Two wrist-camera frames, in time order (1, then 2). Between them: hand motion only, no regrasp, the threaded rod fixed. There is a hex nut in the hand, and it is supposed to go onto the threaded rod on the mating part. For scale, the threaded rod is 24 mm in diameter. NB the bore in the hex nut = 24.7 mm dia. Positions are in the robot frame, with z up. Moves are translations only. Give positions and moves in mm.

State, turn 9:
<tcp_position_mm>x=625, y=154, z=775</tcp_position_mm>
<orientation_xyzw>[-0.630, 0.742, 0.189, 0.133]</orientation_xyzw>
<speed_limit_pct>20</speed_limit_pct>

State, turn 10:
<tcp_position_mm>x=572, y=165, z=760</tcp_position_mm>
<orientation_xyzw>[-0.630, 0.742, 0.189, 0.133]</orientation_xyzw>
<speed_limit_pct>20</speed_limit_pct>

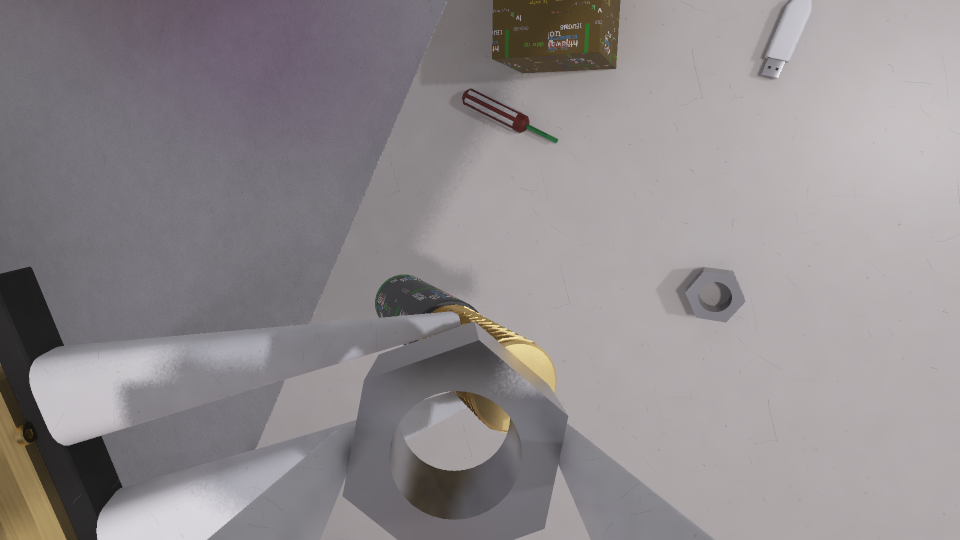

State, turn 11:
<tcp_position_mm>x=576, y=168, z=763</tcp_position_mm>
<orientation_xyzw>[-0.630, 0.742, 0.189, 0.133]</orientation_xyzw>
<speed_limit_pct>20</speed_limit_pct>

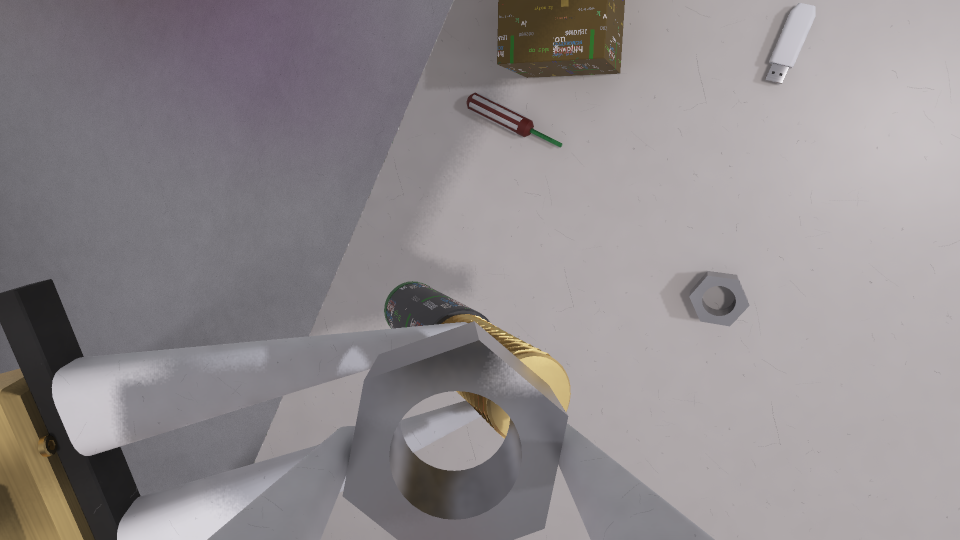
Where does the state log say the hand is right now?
x=576, y=168, z=763
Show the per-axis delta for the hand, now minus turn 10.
x=4, y=3, z=3
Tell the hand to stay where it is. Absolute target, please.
x=576, y=168, z=763
